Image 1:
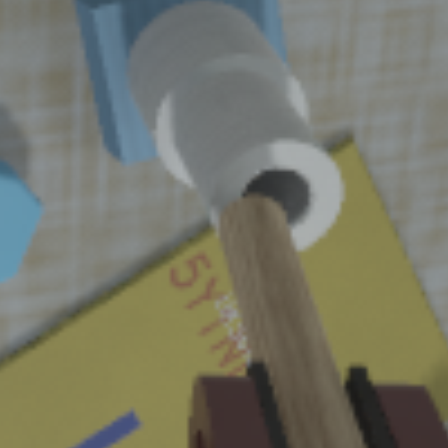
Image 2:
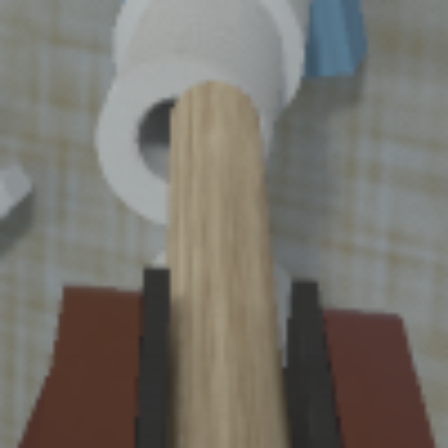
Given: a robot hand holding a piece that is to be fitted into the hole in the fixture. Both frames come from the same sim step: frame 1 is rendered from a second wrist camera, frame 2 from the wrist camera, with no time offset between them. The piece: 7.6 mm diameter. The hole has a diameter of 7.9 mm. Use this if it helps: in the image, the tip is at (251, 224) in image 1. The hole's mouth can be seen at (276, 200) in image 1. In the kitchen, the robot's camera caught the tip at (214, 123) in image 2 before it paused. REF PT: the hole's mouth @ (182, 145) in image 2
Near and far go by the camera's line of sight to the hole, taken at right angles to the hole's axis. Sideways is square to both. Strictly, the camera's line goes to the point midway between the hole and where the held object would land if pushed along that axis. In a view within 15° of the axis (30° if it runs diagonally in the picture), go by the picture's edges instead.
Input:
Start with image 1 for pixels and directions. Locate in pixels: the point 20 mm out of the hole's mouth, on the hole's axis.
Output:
(325, 282)
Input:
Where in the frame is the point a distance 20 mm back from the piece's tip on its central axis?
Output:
(276, 308)
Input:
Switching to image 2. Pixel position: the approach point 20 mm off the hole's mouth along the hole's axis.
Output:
(151, 259)
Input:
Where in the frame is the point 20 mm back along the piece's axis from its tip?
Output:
(218, 238)
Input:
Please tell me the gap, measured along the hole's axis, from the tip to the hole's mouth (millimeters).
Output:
1
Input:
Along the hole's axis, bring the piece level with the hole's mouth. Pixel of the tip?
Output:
(215, 119)
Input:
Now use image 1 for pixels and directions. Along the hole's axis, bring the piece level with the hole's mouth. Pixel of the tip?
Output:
(249, 221)
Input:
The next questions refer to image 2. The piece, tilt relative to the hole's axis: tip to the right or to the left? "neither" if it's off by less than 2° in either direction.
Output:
Left
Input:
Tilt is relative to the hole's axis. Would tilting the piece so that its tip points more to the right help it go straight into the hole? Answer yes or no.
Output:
yes
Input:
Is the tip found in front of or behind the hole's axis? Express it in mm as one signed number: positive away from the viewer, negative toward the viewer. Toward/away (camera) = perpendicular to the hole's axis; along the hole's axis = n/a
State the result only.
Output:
-3
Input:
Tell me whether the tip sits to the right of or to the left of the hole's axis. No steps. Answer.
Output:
Right
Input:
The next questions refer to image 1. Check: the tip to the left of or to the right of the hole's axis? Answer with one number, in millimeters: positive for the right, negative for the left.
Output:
-4
